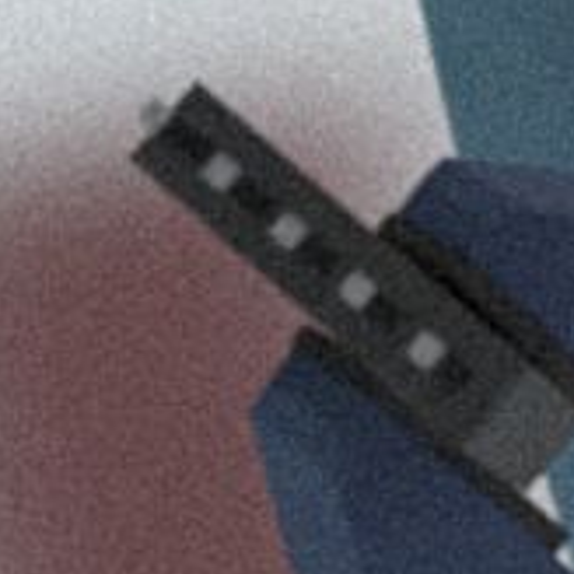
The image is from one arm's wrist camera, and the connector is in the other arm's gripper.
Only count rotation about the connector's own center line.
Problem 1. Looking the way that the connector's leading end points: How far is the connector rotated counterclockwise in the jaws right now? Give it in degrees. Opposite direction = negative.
5

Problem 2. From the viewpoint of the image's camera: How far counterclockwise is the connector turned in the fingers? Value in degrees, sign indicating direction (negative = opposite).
-5
